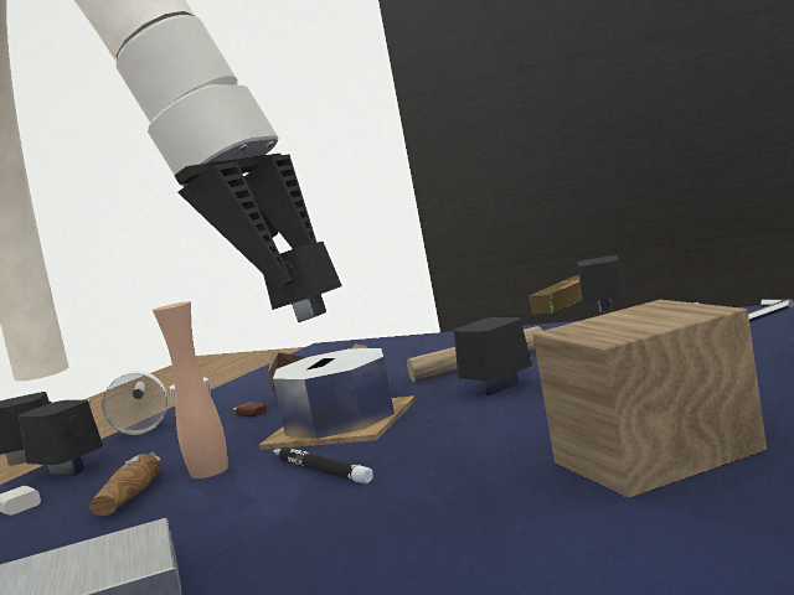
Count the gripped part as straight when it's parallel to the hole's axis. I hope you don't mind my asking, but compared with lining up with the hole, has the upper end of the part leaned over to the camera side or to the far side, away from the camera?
Far side
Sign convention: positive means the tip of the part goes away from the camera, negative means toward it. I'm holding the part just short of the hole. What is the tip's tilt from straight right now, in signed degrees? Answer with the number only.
-6
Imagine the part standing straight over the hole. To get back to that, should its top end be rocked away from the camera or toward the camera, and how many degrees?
Toward the camera, 6 degrees.
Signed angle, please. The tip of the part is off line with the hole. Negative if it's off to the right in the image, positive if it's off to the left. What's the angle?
-7°
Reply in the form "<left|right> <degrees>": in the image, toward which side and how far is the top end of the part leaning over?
left 7
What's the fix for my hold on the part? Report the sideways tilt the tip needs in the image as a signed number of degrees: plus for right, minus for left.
-7°
